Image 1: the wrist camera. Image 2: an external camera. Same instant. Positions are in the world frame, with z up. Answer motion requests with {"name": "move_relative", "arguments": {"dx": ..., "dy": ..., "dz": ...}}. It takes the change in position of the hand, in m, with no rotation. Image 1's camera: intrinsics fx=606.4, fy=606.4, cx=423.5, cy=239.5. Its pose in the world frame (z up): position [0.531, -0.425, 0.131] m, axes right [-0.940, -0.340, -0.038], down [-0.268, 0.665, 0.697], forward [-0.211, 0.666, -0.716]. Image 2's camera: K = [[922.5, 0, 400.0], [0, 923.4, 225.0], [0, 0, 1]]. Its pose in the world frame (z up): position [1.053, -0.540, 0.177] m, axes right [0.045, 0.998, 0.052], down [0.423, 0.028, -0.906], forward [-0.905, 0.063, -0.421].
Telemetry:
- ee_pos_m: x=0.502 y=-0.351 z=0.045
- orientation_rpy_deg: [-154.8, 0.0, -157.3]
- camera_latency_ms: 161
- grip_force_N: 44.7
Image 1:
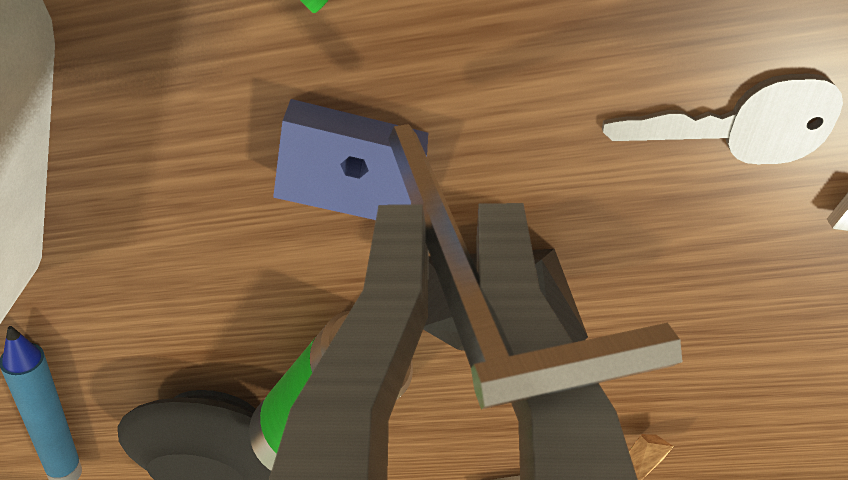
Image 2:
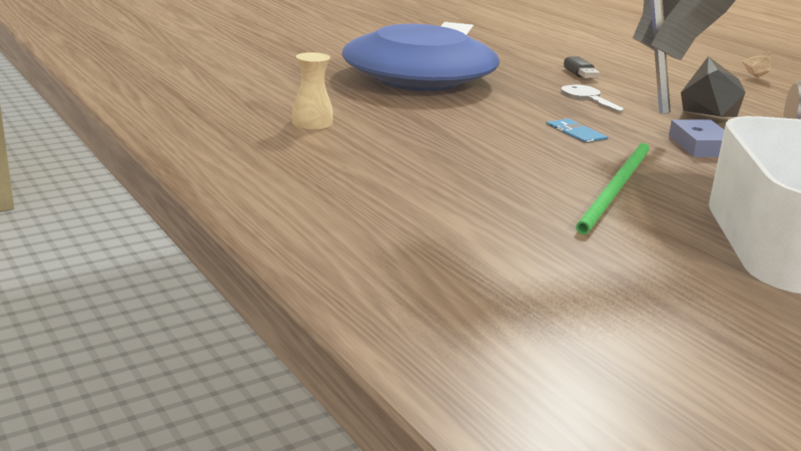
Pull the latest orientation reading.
[-154.8, 0.0, -157.3]
